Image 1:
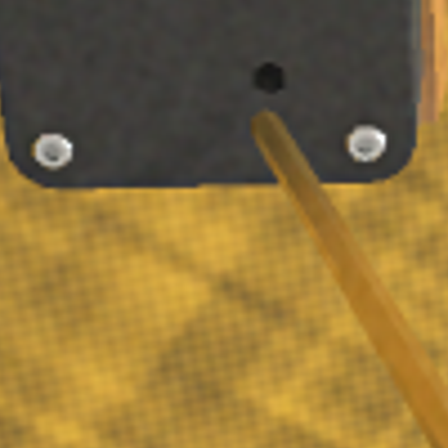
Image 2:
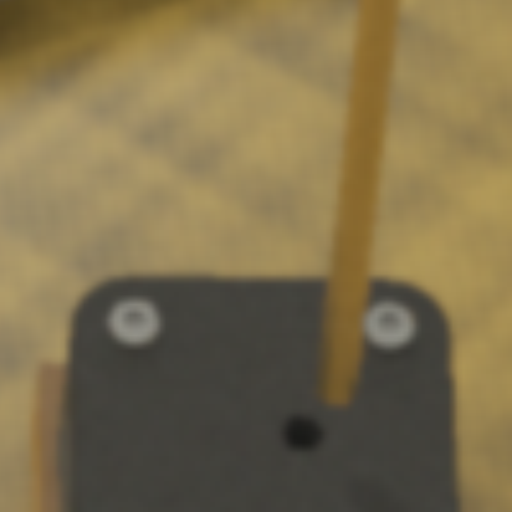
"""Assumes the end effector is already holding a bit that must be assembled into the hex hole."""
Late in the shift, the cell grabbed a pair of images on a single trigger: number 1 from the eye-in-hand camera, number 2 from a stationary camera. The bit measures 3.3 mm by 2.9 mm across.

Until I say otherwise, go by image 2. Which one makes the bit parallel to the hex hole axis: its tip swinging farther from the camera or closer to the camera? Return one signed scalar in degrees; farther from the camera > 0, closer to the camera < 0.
21
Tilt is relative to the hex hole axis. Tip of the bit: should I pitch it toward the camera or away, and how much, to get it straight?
Away, 21°
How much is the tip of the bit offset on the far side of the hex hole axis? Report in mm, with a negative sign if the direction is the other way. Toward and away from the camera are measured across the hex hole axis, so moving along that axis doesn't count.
0.5
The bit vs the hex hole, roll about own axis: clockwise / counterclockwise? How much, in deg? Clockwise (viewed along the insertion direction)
Can't tell exactly from this view: probably between 12° clockwise and 22° counterclockwise. I'd look again from closer, or from another side.
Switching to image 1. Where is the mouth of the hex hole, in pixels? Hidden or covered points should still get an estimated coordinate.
(269, 78)
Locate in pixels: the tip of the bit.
(264, 123)
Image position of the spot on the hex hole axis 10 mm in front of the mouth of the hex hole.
(257, 118)
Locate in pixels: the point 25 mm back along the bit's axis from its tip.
(331, 236)
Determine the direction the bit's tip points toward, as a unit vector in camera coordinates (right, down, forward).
[-0.36, -0.33, 0.87]
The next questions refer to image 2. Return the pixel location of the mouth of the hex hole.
(302, 433)
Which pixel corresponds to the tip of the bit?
(335, 395)
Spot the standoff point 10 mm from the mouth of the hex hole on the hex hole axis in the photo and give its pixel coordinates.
(312, 376)
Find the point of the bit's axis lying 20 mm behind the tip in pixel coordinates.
(356, 209)
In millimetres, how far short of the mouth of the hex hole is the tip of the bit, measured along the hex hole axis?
6.5 mm
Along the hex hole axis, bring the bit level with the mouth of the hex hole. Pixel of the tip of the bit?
(328, 432)
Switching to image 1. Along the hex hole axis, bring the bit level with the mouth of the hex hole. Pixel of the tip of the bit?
(271, 97)
